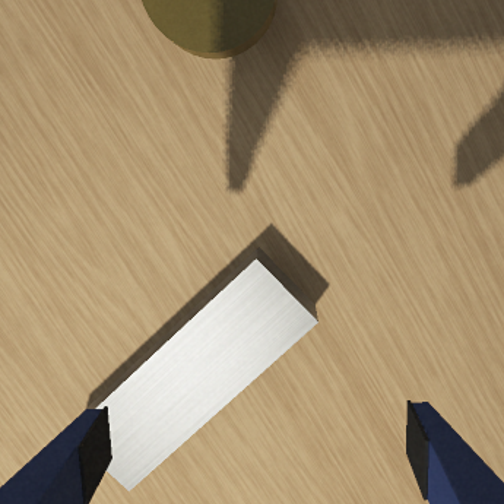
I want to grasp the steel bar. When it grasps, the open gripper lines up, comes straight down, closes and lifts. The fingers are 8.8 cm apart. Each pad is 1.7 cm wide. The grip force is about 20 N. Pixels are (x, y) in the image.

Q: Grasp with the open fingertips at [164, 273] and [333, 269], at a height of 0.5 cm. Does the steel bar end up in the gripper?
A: No.
